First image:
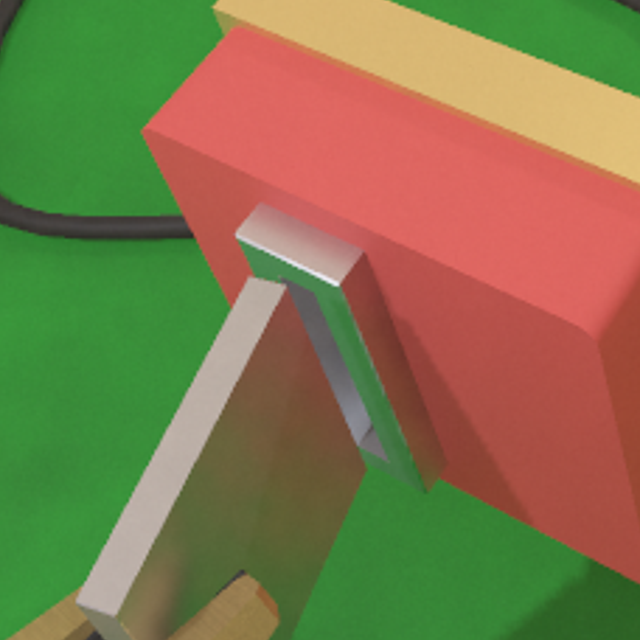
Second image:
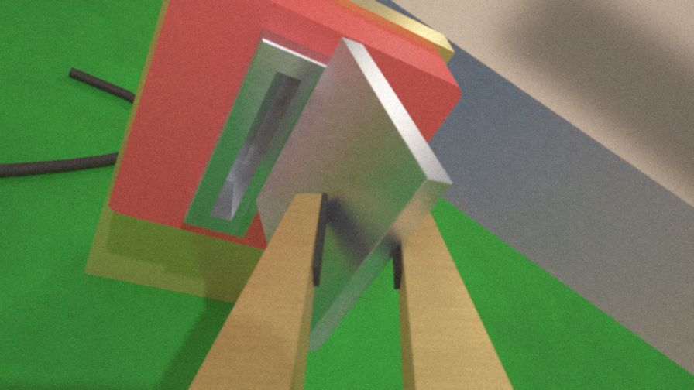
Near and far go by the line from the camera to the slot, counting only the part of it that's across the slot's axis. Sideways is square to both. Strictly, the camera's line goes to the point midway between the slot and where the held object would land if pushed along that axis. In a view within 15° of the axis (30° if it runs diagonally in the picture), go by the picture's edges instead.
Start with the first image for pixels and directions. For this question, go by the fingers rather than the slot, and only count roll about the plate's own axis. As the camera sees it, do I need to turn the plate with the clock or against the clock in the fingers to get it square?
against

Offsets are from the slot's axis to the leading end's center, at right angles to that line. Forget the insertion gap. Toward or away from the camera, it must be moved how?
Away from the camera

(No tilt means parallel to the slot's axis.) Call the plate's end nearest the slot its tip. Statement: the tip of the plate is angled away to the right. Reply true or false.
false

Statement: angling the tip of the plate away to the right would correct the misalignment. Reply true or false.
true

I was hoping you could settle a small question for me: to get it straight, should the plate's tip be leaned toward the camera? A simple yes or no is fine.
Yes

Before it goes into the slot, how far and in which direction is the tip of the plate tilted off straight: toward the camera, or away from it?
6° away from the camera

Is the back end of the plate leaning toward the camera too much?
Yes
